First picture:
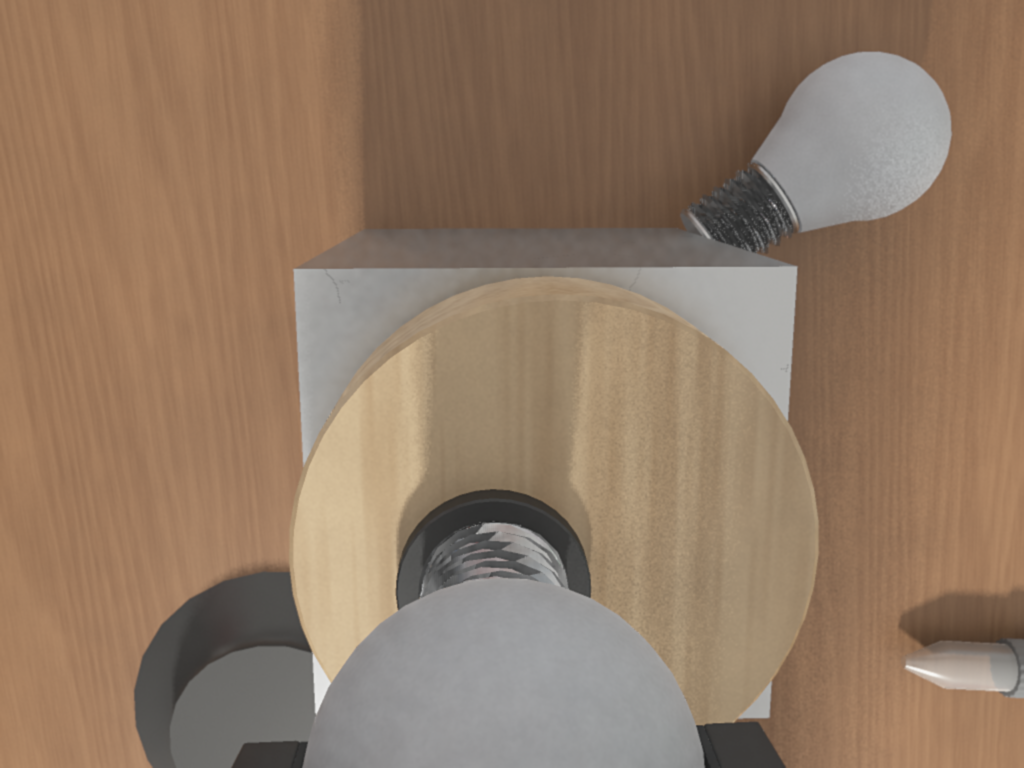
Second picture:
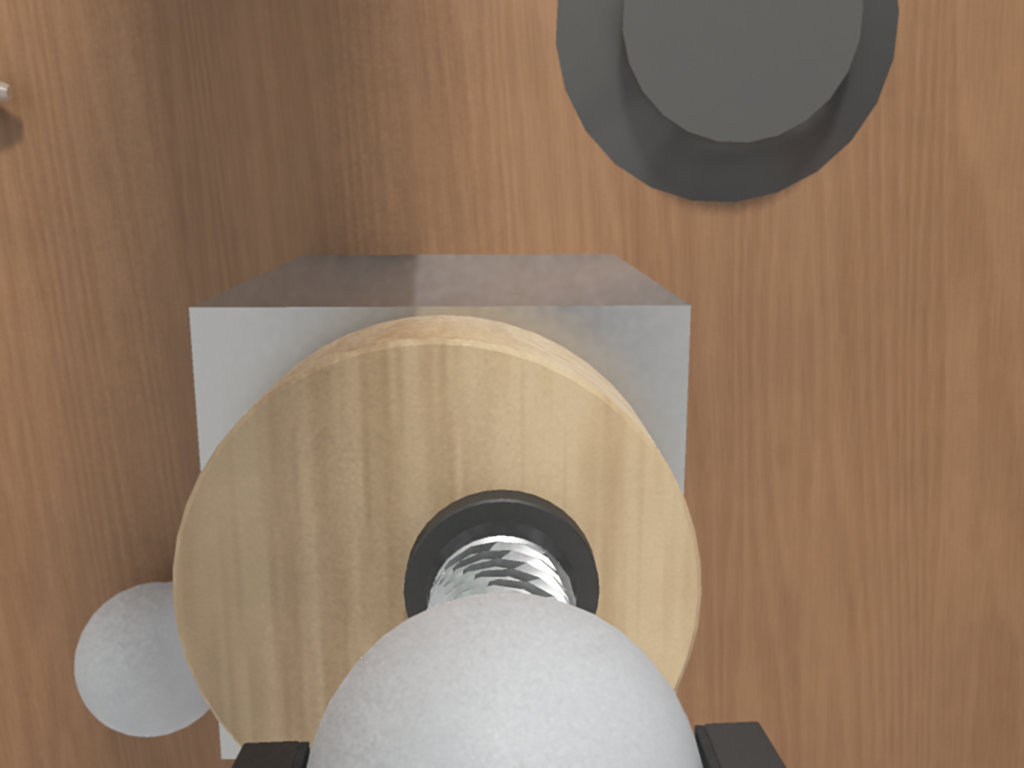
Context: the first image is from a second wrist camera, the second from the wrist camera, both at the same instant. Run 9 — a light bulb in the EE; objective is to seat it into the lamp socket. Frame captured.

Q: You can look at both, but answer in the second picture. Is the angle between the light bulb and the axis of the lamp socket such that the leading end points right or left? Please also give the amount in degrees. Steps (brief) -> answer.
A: Leading end at [501, 599]
30 mm back along its center line: [502, 686]
If it were straight, that would be at [504, 686]
The difference has a component of 1.2 px left
At about 6.77 px/mm, that's 1.2 / 6.77 = 0.2 mm
Its rear end leans asin(0.2 / 30) = 0° that way
Answer: 0 deg

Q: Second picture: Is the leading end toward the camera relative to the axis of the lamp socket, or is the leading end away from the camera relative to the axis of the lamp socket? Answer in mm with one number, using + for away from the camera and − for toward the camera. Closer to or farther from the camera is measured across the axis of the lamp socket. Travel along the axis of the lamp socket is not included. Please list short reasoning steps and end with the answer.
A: The second picture: leading end at [501, 599], lamp socket at [501, 592]
The first picture: leading end at [494, 586], lamp socket at [493, 592]
Let g be the gap along the axis, d the offset away from the second picture's camera, and s the offset to the right in the second picture
s ≈ -0.1 mm
In the second picture it looks 1.2 mm out along the axis: 0.41 g + 0.91 d = 1.2
In the first picture it looks -1.0 mm out along the axis: 0.42 g - 0.91 d = -1.0
Solving: g = 0.2 mm, d = 1.2 mm
Answer: 1.2

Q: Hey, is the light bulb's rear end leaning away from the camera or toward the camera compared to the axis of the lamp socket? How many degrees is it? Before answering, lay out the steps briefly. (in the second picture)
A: Leading end at [501, 599]
30 mm back along its center line: [502, 686]
If it were straight, that would be at [504, 686]
The difference has a component of 0.6 px toward the camera
At about 6.17 px/mm, that's 0.6 / 6.17 = 0.1 mm
Its rear end leans asin(0.1 / 30) = 0° that way
Answer: 0 deg
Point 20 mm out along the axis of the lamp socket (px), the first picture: [495, 646]
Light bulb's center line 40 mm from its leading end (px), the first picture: [500, 709]
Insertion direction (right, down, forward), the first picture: [-0.03, -0.22, 0.98]
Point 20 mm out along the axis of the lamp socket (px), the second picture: [503, 646]
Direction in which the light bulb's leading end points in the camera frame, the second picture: [-0.02, -0.21, 0.98]
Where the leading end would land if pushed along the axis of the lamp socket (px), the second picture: [501, 599]
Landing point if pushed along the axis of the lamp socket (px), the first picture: [494, 586]

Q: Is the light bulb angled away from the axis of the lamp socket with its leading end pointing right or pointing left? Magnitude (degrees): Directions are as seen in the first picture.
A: 0 deg

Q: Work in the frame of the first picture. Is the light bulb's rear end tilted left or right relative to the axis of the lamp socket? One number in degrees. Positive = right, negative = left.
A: 0

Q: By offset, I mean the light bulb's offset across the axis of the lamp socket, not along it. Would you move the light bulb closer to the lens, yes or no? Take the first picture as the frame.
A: No

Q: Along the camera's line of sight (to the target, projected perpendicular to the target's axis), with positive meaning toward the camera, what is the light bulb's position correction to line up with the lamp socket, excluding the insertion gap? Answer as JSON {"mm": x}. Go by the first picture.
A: {"mm": -1.2}
